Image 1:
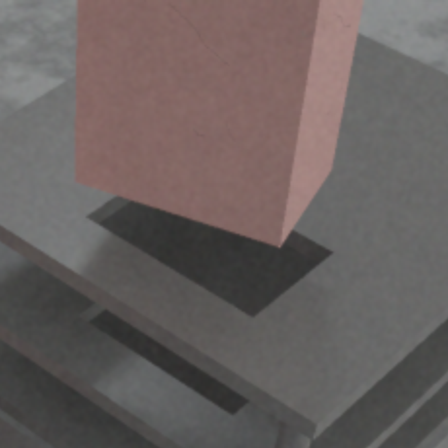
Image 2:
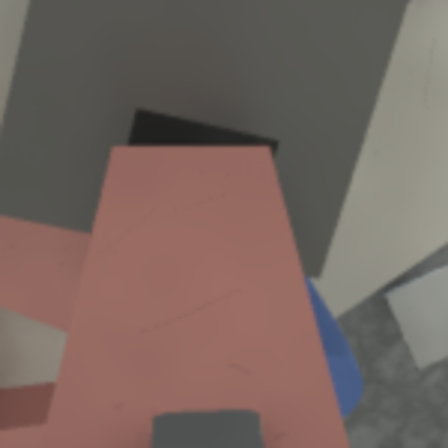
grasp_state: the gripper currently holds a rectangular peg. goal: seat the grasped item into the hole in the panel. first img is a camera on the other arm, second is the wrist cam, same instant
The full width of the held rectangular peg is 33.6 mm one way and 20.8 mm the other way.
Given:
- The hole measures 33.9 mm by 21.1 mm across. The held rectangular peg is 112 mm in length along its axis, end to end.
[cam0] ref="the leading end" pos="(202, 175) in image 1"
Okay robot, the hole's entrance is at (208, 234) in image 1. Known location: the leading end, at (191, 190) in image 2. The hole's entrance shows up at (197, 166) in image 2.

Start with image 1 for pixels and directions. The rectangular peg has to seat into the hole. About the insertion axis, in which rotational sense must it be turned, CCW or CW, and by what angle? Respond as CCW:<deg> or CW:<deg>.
CW:14.3
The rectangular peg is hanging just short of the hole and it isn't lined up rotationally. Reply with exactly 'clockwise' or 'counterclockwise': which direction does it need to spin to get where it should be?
clockwise
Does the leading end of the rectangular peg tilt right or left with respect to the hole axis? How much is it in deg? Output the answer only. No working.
Right, 2.4°
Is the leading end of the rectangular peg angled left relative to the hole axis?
No
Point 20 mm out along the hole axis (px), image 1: (225, 129)
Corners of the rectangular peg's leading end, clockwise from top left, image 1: (134, 112), (331, 170), (279, 247), (74, 181)
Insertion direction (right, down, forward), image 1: [-0.01, 0.64, 0.77]
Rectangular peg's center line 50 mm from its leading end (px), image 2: (192, 314)
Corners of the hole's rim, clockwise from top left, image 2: (136, 107), (279, 140), (255, 222), (114, 192)
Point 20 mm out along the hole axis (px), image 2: (202, 201)
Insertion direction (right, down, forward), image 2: [-0.12, -0.24, 0.96]
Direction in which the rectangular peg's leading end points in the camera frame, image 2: [-0.08, -0.25, 0.97]
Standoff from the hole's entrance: 11.4 mm
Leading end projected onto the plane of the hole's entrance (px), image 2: (188, 171)
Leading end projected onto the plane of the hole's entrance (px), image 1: (193, 234)
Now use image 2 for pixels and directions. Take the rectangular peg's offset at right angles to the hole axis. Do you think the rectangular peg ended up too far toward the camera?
No
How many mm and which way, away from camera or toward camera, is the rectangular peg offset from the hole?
0.9 mm away from the camera.
